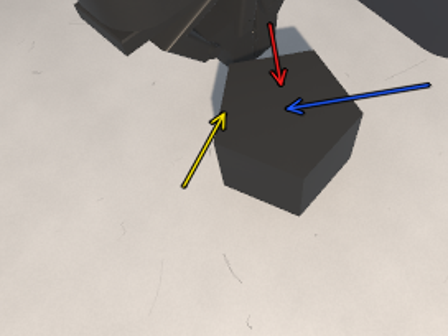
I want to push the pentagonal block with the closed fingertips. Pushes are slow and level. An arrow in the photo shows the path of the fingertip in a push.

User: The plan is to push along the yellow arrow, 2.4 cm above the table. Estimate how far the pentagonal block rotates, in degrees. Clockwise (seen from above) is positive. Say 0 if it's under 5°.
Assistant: 38
